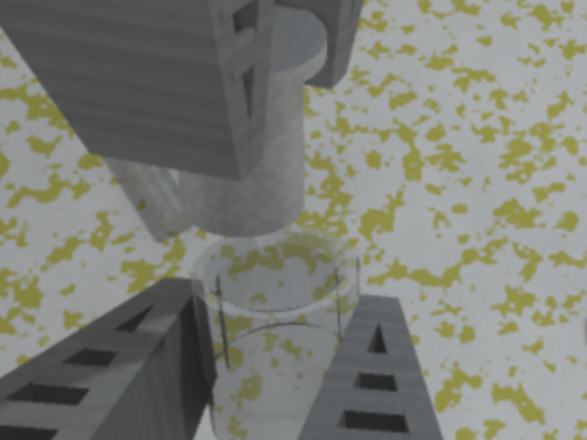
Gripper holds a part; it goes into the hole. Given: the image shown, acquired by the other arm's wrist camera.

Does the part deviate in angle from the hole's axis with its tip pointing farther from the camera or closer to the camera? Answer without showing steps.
farther
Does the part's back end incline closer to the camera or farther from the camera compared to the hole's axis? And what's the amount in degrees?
closer, 5°
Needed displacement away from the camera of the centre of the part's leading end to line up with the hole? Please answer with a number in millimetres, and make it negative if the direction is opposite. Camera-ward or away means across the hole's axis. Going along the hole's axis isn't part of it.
-1.4
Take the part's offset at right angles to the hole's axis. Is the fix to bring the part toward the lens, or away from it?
Toward the lens, 1.4 mm.
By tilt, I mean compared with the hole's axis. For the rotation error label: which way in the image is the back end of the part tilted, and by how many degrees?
Right, 3°
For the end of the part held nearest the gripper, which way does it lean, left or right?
right
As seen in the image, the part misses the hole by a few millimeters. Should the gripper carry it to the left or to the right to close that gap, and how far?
To the right, 2.9 mm
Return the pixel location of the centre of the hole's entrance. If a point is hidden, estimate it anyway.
(276, 268)
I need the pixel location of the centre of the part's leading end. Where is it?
(243, 201)
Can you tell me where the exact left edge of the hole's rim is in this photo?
(214, 274)
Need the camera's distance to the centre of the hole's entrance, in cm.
13.7 cm
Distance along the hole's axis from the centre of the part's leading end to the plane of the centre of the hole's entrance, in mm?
8.6 mm
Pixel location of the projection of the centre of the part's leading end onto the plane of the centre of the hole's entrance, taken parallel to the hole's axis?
(250, 264)
